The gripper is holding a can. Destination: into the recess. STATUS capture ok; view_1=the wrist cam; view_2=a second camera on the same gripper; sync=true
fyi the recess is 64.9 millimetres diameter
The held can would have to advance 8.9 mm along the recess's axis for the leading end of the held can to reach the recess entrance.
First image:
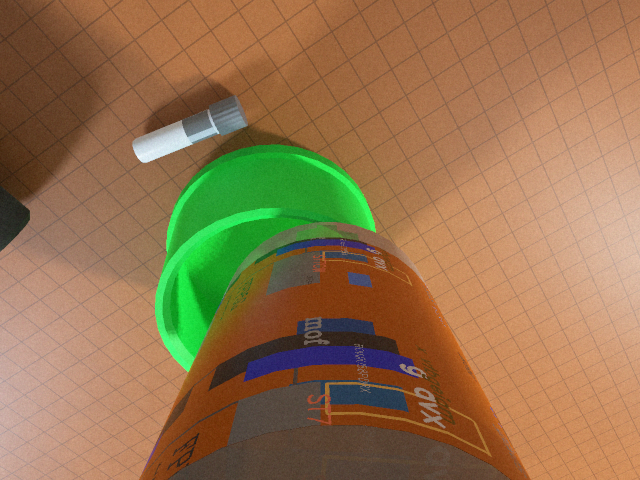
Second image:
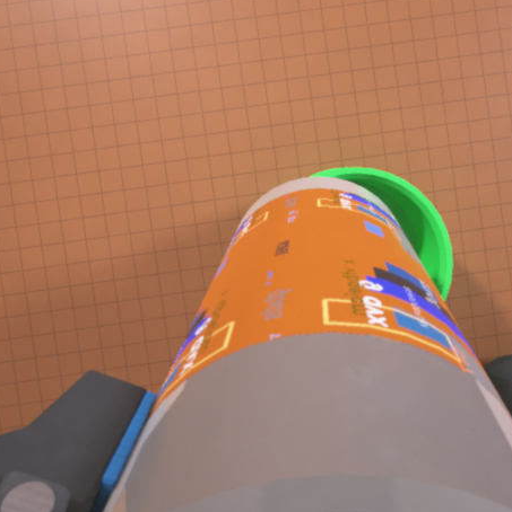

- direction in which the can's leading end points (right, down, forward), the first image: [-0.01, -0.27, 0.96]
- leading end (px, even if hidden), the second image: (318, 258)
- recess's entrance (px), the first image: (277, 313)
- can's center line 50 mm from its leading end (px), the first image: (330, 423)
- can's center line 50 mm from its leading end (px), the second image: (322, 340)
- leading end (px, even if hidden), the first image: (327, 320)
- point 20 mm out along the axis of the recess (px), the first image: (279, 357)
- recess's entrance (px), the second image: (356, 263)

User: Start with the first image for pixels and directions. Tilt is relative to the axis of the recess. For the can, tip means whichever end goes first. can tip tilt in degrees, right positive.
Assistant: 5

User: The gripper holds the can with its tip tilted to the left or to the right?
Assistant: The tip is tilted to the right.

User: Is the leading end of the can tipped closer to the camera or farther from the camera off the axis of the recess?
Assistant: farther

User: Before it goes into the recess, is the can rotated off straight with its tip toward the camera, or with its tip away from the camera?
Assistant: It's rotated with its tip away from the camera.
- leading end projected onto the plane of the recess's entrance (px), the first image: (323, 302)

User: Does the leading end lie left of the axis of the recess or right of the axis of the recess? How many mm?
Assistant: right, 14.8 mm

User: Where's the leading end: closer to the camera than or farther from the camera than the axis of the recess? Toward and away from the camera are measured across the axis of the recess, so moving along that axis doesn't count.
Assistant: closer
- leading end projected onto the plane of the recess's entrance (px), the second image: (318, 255)
